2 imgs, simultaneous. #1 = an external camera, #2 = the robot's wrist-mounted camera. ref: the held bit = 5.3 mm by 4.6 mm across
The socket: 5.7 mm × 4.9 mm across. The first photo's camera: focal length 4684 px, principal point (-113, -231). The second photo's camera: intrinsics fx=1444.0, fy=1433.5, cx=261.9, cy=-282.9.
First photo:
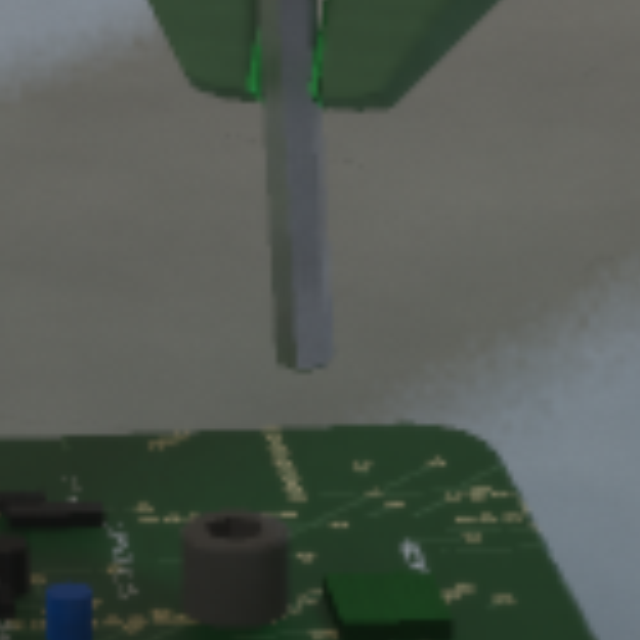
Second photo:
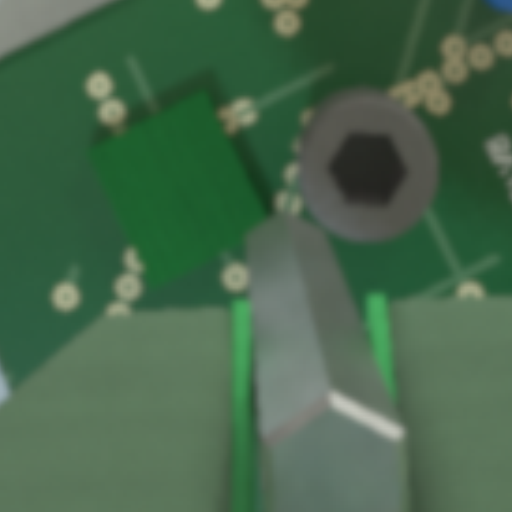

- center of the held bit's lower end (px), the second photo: (285, 255)
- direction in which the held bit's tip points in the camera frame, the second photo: [-0.02, 0.19, 0.98]

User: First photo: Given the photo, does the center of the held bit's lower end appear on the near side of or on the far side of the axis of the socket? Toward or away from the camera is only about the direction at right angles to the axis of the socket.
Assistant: far side

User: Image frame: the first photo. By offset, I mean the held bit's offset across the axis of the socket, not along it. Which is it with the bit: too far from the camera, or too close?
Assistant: Too far from the camera, 0.7 mm.

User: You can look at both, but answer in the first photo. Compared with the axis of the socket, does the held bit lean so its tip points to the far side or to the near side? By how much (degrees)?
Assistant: 0°
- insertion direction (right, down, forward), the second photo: [0.02, 0.16, 0.99]
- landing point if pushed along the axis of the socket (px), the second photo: (286, 209)
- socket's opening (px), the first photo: (235, 528)
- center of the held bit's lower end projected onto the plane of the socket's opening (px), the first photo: (305, 526)
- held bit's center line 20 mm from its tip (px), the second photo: (303, 337)
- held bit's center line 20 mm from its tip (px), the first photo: (294, 144)
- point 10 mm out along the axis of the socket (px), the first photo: (235, 421)

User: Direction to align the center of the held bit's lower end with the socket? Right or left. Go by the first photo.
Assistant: left

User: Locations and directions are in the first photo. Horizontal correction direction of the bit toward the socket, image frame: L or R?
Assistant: L
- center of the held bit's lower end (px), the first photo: (305, 362)
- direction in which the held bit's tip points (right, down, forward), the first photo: [0.07, 0.97, 0.22]

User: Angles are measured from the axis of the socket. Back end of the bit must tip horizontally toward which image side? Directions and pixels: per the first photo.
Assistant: Right

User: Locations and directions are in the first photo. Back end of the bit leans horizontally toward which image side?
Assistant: Left
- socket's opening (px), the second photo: (367, 169)
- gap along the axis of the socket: 15.3 mm
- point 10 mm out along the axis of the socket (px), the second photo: (376, 193)
